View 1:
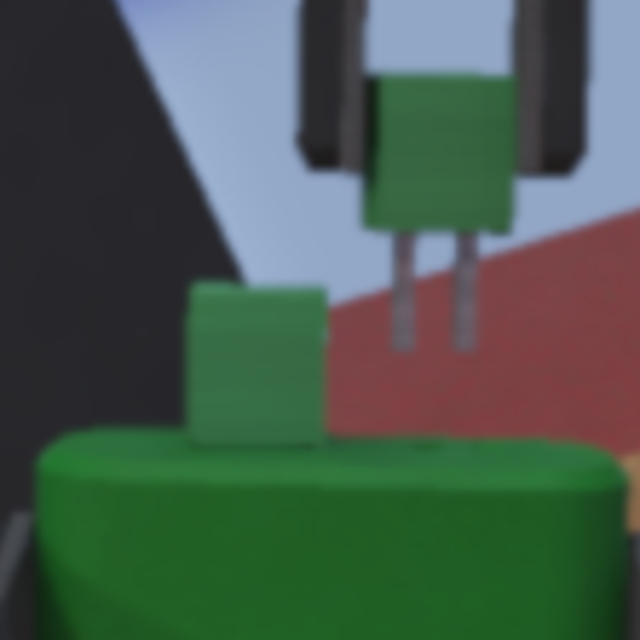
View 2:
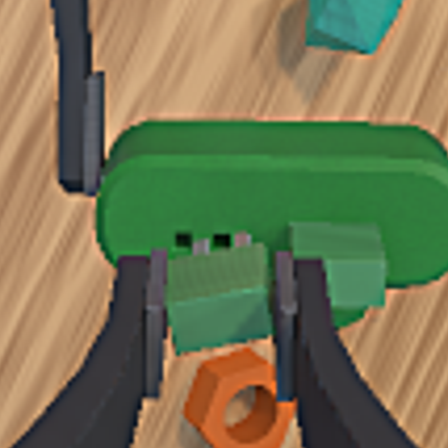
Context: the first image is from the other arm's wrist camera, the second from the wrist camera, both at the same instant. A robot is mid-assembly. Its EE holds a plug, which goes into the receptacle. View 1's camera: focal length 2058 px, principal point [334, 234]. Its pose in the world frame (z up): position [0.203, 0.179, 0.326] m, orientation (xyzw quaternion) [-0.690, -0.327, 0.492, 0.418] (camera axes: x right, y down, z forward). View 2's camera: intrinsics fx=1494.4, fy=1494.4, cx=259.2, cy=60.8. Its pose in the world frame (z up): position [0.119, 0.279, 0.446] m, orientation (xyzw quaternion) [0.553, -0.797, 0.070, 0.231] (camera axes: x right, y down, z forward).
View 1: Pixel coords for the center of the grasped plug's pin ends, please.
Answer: [432, 350]

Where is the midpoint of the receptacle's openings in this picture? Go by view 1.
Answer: [459, 447]

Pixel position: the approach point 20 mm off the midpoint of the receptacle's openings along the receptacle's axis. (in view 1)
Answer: [466, 204]

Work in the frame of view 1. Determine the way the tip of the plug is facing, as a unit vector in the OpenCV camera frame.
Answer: [-0.02, 1.00, 0.07]

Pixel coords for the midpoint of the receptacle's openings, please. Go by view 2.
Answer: [201, 242]

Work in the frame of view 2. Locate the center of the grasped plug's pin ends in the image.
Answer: [221, 242]

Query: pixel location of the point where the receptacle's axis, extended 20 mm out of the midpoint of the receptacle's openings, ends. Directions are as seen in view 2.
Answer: [197, 309]

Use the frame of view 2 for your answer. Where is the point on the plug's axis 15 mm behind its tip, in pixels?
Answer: [220, 293]

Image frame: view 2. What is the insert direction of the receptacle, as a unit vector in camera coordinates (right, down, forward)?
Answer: [-0.02, -0.27, 0.96]

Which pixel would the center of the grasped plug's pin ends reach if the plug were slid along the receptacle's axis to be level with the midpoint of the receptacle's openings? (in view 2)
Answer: [222, 216]

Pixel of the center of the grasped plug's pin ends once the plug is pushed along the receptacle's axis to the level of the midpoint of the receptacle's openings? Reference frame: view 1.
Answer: [429, 453]

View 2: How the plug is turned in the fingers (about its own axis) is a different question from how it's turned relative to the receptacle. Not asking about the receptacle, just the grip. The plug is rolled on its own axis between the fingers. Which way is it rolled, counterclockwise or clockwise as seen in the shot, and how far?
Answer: Counterclockwise, 13°

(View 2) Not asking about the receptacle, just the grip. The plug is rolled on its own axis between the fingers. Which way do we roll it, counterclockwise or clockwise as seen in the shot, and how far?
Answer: Clockwise, 13°

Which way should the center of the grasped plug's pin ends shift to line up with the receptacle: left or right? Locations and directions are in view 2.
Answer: Left

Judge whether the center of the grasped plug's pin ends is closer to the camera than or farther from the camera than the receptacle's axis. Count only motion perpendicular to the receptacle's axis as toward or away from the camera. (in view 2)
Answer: Closer

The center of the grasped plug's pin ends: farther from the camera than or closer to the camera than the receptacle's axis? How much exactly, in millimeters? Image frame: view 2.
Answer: 3.5 mm closer

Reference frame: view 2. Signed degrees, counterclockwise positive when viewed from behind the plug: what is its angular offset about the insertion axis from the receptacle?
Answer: +13
